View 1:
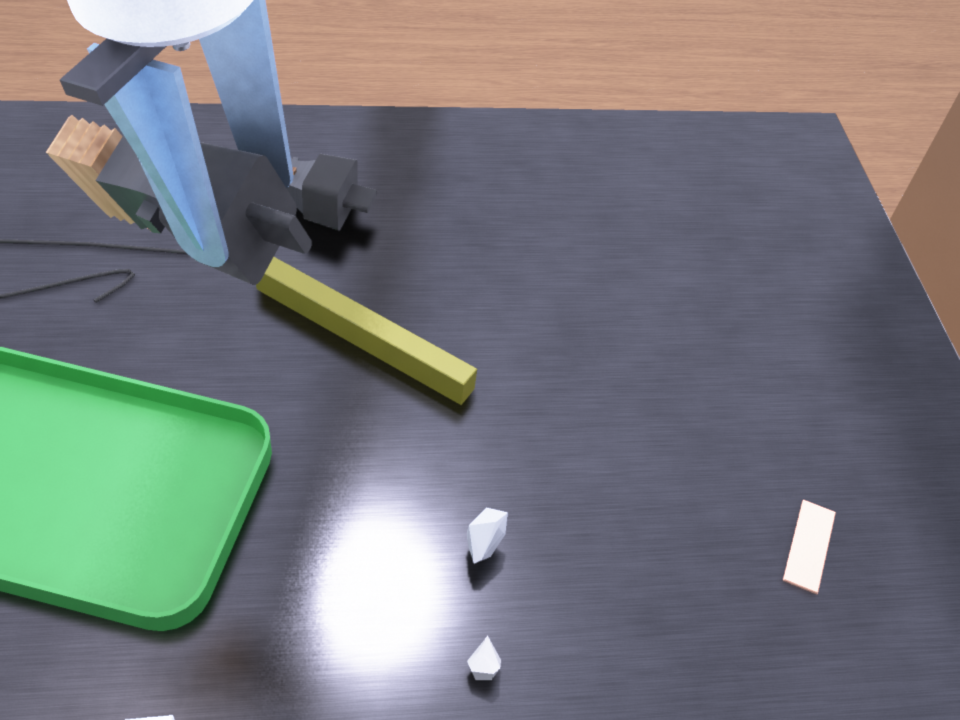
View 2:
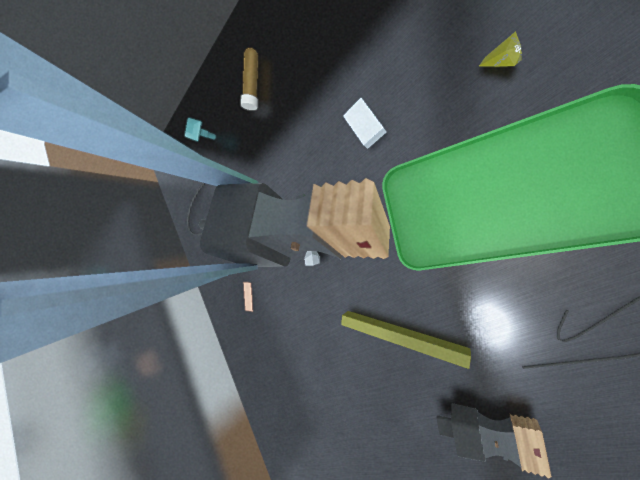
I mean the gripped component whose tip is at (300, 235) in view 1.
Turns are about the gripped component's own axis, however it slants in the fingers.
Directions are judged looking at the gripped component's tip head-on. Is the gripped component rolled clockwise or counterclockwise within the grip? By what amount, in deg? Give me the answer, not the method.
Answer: counterclockwise, 17 degrees
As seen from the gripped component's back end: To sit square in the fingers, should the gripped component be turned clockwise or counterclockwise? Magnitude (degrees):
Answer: counterclockwise, 17 degrees
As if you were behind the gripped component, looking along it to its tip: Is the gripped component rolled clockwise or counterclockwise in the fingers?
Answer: clockwise
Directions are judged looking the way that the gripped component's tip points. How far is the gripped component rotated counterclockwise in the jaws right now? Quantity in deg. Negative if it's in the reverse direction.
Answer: -17
